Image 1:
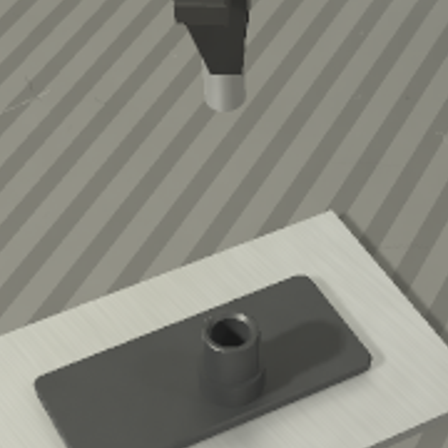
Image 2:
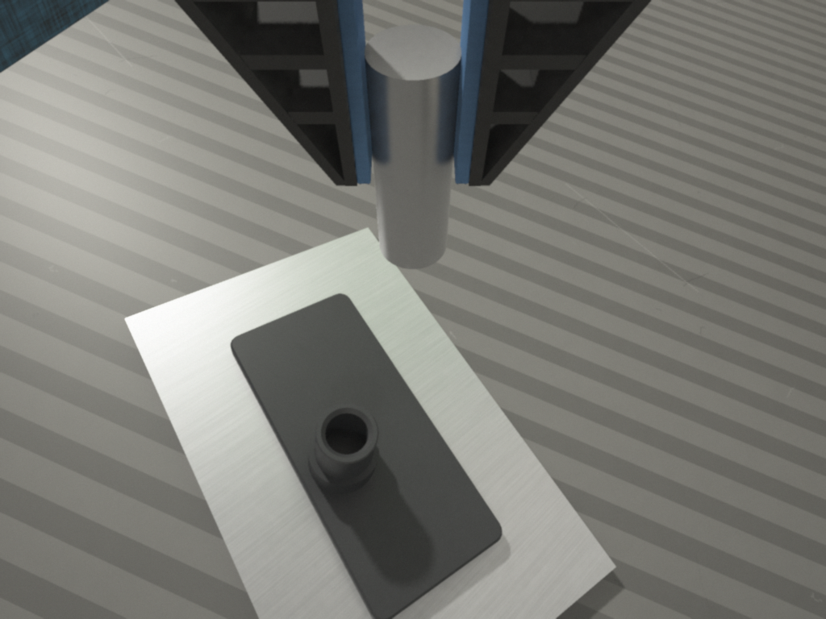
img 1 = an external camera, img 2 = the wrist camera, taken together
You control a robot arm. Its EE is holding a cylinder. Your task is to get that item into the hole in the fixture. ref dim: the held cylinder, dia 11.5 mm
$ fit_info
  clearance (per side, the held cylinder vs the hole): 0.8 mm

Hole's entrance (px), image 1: (230, 330)
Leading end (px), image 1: (225, 96)
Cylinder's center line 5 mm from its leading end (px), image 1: (224, 83)
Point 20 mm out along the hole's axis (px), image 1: (229, 287)
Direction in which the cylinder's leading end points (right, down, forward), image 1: [0.04, 0.47, 0.88]
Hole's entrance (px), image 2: (347, 431)
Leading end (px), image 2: (413, 242)
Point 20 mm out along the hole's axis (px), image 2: (351, 406)
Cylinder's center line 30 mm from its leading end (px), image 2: (413, 85)
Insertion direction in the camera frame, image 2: [-0.16, 0.54, 0.83]
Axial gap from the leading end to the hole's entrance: 90.0 mm
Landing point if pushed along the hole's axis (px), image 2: (365, 430)
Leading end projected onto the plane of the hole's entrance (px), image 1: (229, 317)
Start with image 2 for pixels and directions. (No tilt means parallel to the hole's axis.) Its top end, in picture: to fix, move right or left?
right
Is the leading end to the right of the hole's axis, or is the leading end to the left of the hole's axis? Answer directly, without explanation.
Right
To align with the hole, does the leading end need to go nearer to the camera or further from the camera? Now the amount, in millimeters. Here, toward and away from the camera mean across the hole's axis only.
Nearer, 1.5 mm
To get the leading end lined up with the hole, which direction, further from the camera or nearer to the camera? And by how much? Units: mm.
Nearer, 1.5 mm
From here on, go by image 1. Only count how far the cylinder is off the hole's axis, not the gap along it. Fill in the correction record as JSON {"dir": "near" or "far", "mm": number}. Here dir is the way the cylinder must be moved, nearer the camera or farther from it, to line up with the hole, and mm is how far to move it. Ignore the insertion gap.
{"dir": "near", "mm": 5.5}
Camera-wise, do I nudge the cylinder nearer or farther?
nearer
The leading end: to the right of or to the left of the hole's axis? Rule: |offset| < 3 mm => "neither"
neither
